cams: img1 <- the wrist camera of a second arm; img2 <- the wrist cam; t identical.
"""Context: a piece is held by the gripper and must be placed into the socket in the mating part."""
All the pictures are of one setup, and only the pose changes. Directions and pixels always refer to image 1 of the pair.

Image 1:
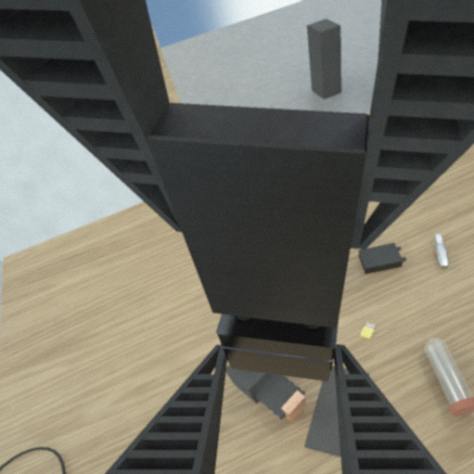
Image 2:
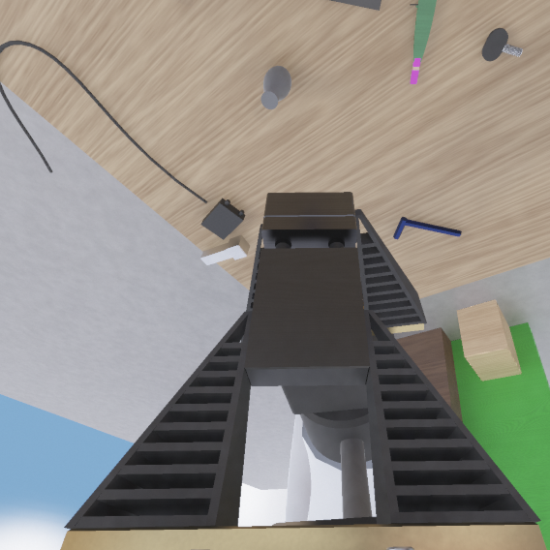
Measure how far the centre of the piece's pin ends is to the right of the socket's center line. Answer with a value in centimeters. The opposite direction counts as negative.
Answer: 0.0
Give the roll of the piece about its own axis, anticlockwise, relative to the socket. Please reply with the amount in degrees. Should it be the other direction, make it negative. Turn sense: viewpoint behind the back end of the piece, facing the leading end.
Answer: 0
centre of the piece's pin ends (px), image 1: [278, 317]
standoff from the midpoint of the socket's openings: 0.1 cm

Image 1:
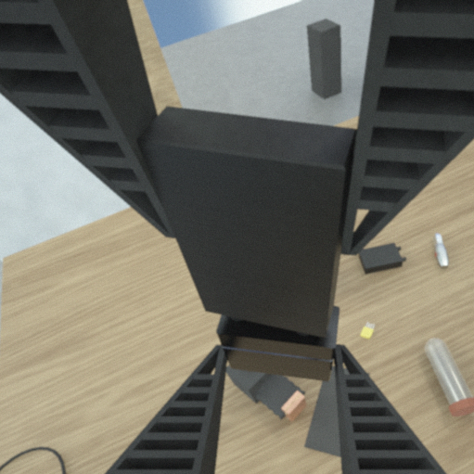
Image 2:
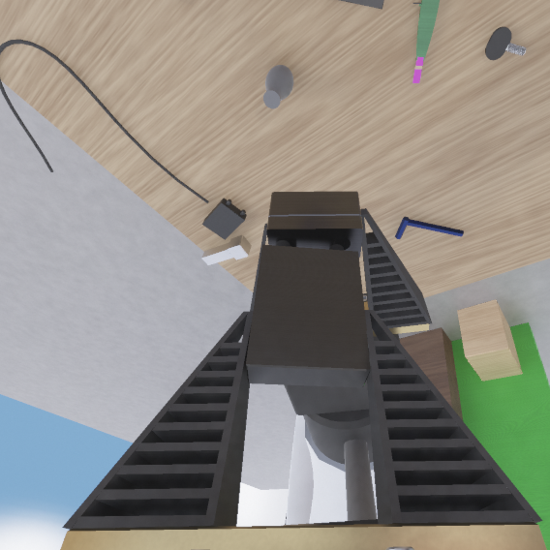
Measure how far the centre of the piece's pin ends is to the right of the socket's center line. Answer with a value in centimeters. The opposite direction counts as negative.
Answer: -0.2
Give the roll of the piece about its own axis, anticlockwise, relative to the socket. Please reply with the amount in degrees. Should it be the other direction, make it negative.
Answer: -6
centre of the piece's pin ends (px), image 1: [271, 321]
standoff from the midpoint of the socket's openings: 0.0 cm

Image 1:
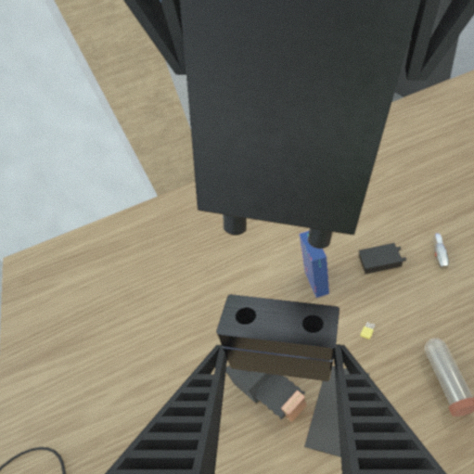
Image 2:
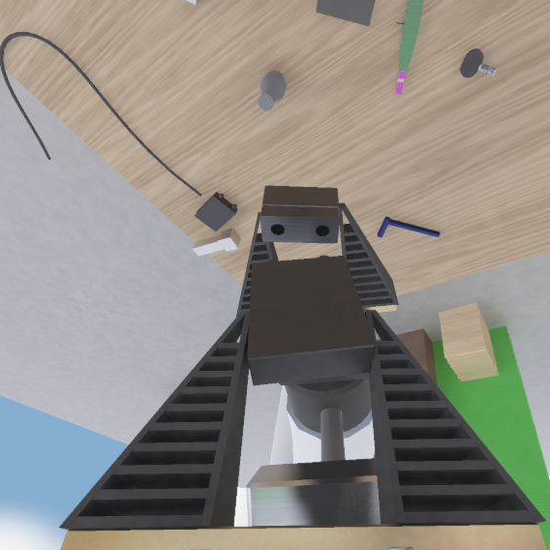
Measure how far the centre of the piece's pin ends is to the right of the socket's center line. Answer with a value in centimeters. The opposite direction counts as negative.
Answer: 0.1
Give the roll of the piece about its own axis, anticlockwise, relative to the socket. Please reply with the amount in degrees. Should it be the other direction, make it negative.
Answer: 3
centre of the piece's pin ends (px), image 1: [276, 237]
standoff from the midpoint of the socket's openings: 2.7 cm

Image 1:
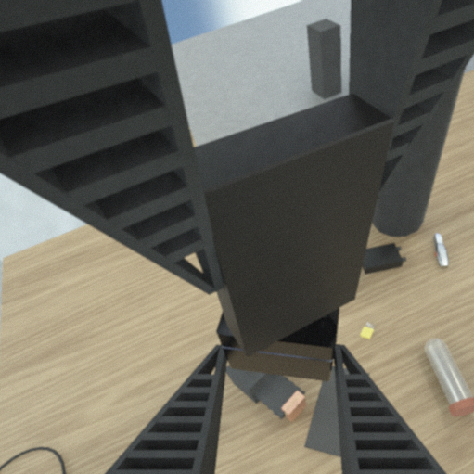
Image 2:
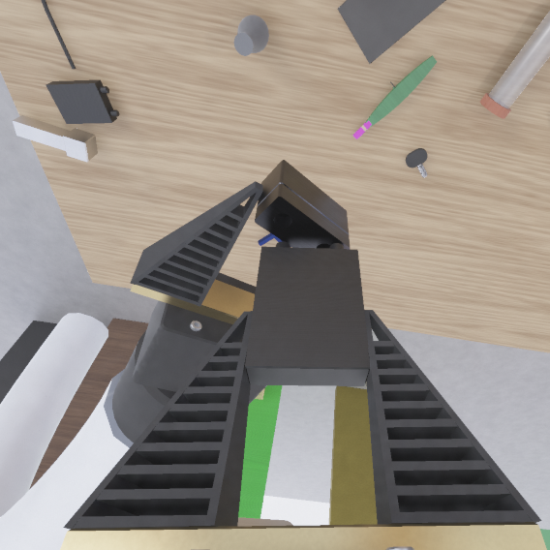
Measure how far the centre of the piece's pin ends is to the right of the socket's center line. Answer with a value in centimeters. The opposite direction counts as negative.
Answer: 0.4
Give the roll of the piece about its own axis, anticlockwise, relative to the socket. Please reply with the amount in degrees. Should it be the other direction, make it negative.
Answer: 41
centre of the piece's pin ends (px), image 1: [293, 326]
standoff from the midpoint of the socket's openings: 0.1 cm

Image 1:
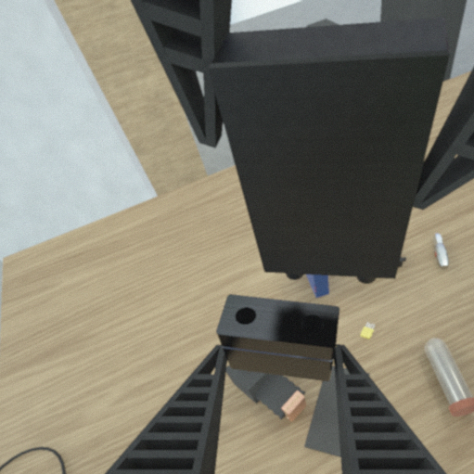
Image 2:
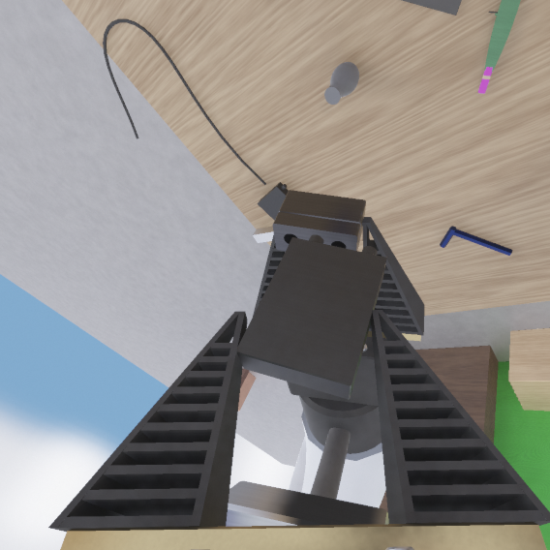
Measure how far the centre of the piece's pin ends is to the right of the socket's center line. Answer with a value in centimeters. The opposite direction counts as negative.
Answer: 1.5
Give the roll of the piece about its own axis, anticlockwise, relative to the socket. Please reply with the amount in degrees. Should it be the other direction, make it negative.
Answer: 0
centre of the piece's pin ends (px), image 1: [330, 275]
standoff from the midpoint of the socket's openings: 1.0 cm

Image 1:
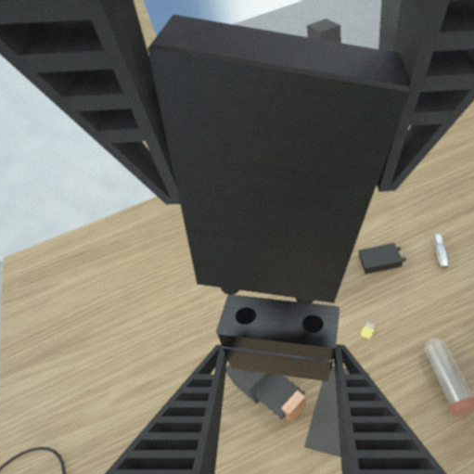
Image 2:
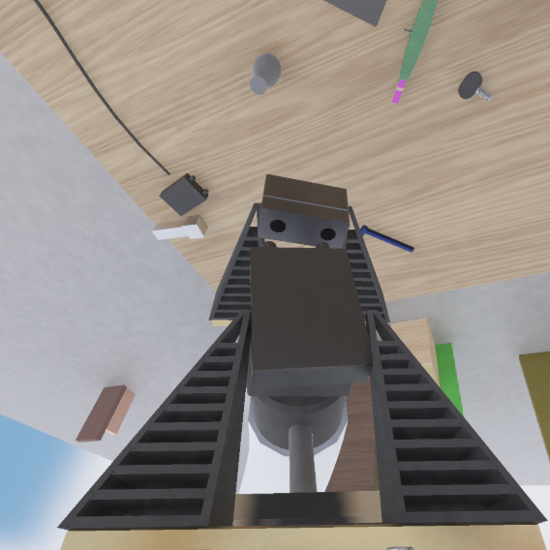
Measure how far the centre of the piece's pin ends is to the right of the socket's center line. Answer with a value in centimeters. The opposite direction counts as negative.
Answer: -0.2
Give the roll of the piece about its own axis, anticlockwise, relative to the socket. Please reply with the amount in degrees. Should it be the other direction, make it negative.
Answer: 4
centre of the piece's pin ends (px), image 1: [267, 293]
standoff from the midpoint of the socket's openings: 1.1 cm
